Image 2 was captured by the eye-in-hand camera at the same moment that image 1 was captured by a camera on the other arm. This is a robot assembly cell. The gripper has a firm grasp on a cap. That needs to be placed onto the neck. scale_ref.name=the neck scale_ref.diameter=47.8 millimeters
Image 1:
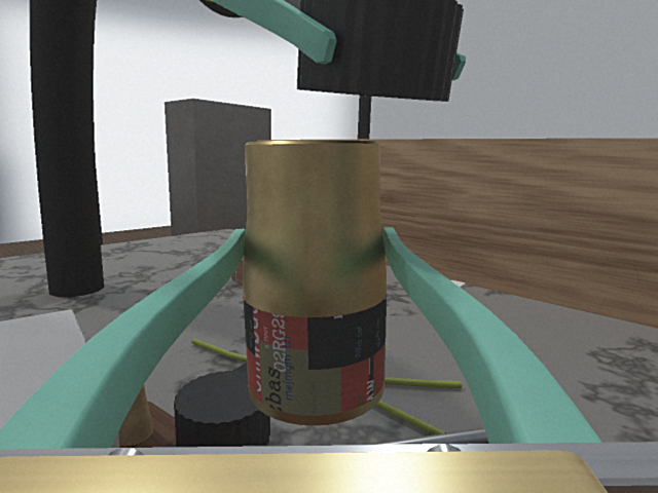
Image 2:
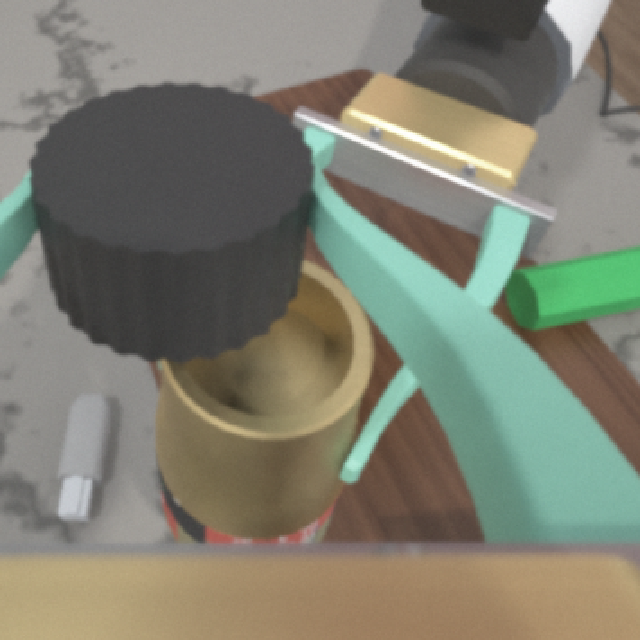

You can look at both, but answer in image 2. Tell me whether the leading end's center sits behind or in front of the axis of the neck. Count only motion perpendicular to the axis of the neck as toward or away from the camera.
behind
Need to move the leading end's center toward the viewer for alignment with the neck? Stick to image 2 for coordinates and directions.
yes
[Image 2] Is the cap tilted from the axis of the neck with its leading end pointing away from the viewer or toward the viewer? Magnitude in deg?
9 degrees toward
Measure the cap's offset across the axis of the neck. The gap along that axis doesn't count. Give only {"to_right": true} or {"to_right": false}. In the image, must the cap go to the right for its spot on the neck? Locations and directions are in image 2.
{"to_right": true}
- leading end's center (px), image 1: (371, 95)
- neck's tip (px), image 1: (312, 142)
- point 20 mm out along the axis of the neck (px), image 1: (311, 82)
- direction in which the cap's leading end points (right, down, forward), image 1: [-0.07, 0.94, 0.34]
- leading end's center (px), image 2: (175, 261)
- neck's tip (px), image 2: (265, 333)
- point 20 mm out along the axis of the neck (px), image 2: (272, 281)
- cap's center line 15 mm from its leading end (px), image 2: (173, 207)
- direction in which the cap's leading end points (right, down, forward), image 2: [0.01, 0.76, 0.65]
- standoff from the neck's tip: 15.9 mm
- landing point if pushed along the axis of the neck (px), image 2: (177, 303)
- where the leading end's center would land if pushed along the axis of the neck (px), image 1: (370, 141)
